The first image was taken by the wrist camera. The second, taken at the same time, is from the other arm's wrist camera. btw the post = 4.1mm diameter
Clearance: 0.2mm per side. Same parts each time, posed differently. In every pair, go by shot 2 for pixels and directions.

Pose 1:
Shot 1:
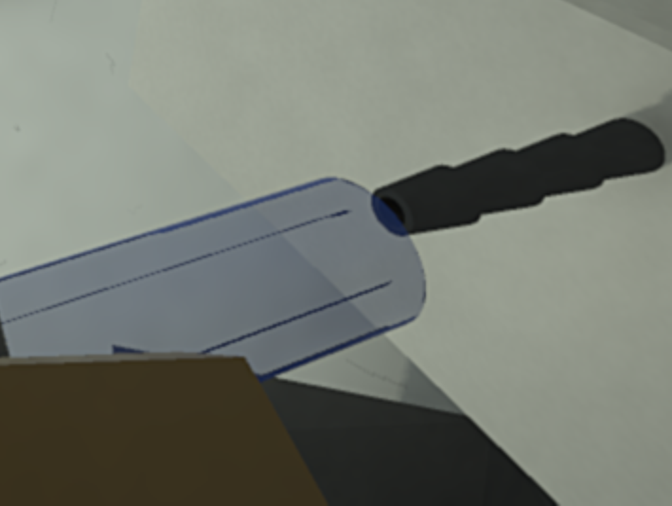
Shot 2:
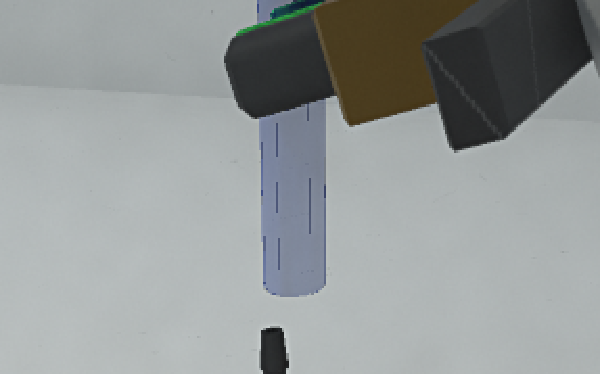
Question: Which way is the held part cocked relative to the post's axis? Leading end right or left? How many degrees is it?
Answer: left, 2°
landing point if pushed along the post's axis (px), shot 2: (297, 328)

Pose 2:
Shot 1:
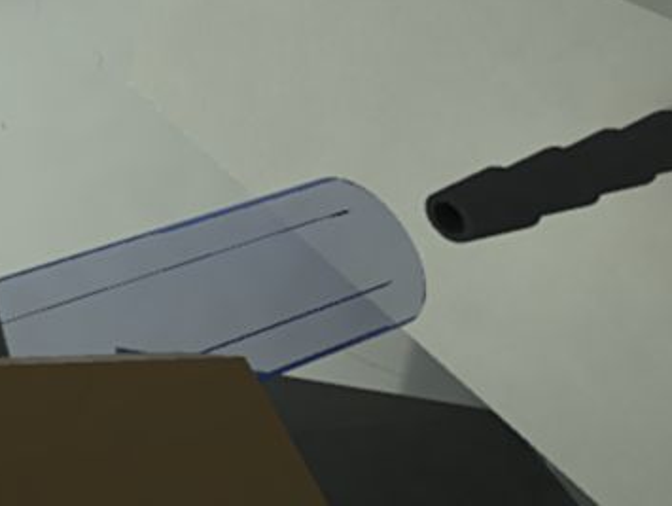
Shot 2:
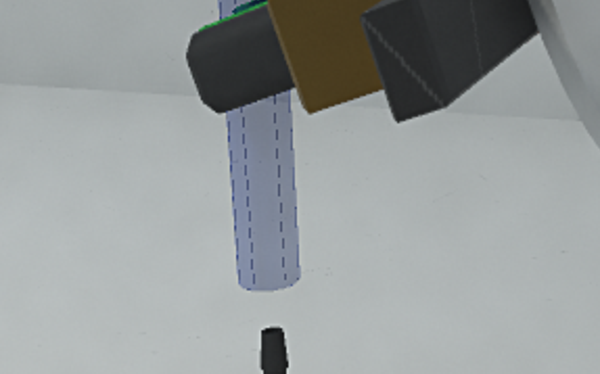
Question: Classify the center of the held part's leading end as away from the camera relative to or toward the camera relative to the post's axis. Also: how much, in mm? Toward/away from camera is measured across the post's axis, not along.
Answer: 0.0 mm
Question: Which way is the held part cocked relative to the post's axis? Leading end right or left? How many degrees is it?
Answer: 0°
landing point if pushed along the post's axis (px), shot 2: (272, 331)
